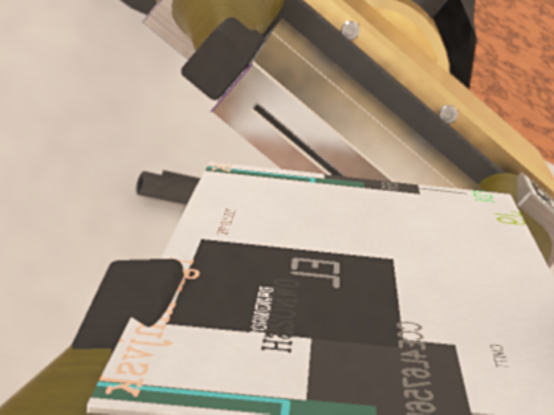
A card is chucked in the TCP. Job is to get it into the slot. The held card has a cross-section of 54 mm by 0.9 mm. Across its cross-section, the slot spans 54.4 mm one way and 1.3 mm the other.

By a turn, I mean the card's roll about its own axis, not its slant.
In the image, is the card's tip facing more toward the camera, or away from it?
Away
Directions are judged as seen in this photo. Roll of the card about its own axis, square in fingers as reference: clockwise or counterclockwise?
Clockwise
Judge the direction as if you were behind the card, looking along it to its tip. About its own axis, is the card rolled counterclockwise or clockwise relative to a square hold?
Clockwise
